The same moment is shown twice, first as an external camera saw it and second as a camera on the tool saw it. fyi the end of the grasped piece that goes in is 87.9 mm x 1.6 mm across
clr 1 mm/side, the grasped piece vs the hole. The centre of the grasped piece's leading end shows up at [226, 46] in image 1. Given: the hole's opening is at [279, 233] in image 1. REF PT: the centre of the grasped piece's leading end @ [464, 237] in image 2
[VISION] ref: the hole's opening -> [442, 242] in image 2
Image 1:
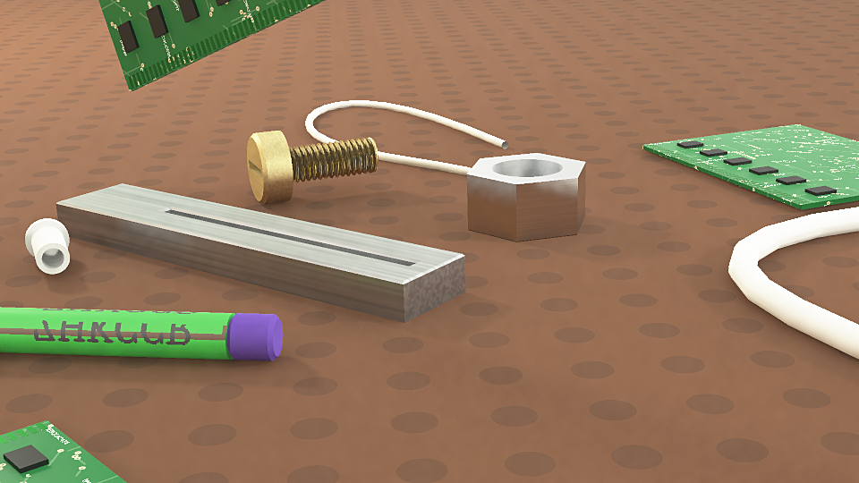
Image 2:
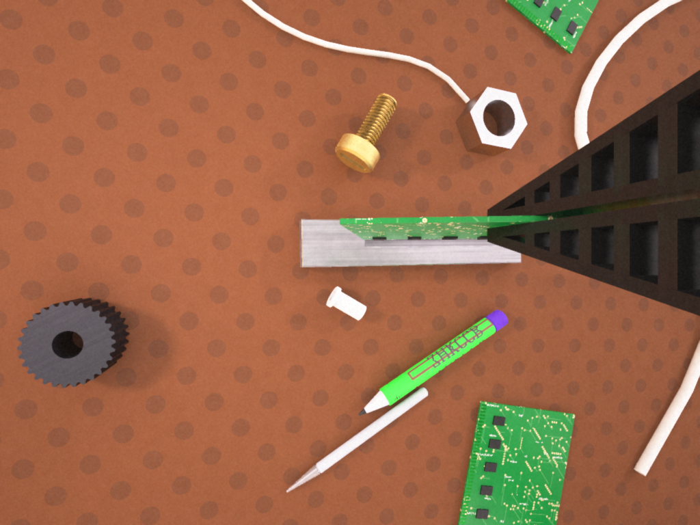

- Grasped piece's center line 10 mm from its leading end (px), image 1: [214, 9]
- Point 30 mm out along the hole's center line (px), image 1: [271, 123]
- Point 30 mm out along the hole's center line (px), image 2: [471, 239]
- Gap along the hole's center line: 48.8 mm
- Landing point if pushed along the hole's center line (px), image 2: [418, 242]
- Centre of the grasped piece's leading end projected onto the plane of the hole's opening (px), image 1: [241, 225]

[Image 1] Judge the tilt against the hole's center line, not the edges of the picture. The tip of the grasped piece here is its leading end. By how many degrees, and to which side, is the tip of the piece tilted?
14° to the right

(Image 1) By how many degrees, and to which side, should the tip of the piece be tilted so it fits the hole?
14° to the left

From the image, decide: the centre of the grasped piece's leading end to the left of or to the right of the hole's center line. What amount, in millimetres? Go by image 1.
10.0 mm left

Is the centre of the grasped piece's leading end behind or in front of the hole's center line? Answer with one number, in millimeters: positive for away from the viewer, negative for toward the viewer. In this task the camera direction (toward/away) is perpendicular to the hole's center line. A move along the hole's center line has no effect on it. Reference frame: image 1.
10.5

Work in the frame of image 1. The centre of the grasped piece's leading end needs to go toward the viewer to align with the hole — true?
Yes

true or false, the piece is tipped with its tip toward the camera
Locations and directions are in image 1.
true

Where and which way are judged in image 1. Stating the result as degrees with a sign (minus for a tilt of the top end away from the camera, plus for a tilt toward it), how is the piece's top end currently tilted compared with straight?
-16°
